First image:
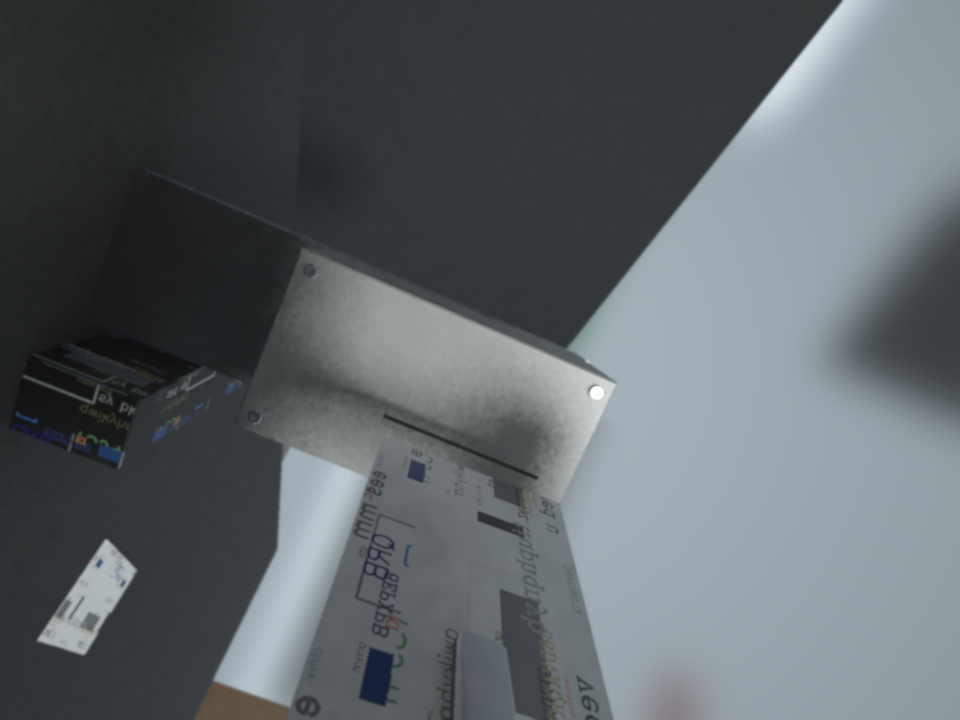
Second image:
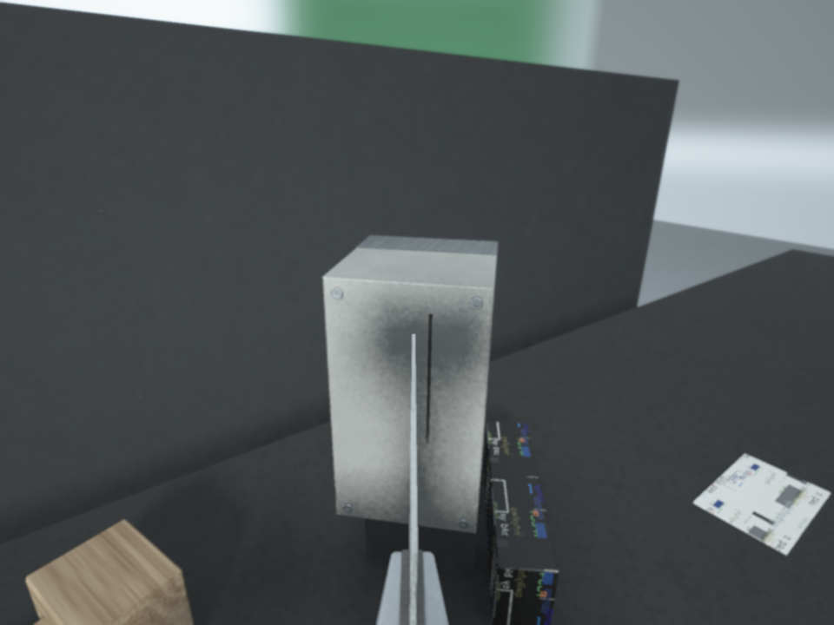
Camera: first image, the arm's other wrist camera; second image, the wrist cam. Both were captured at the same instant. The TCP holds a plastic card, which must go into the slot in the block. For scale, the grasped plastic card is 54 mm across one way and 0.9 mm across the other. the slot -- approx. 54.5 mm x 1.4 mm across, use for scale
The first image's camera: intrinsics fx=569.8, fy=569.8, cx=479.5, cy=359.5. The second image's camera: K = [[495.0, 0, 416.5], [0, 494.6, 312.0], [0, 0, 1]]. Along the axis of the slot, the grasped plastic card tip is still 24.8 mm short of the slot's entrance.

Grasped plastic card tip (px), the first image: (472, 471)
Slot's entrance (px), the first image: (461, 447)
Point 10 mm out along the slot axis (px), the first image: (461, 457)
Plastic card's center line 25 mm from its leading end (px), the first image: (472, 523)
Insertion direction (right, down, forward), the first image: [-0.04, -0.15, 0.99]
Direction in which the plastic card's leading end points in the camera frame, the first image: [-0.01, -0.32, 0.95]
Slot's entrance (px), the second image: (428, 381)
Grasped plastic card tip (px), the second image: (412, 411)
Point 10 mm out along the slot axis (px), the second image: (424, 395)
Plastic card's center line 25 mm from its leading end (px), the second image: (412, 457)
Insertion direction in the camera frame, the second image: [0.17, -0.35, 0.92]
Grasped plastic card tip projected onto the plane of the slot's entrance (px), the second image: (424, 375)
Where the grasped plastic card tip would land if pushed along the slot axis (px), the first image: (471, 445)
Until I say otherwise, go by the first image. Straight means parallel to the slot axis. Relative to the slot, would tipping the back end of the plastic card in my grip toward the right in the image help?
Yes
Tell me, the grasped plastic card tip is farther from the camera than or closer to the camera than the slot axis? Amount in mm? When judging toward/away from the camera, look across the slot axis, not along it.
0.6 mm closer
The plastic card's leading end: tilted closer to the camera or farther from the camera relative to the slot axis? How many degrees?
10° closer
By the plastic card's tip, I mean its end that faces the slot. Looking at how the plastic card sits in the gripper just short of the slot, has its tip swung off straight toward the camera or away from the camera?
Its tip has swung 10° toward the camera.
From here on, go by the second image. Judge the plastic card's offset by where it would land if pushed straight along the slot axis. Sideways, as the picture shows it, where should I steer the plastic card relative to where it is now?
Further right
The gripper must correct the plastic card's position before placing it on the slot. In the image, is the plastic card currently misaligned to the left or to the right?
To the left
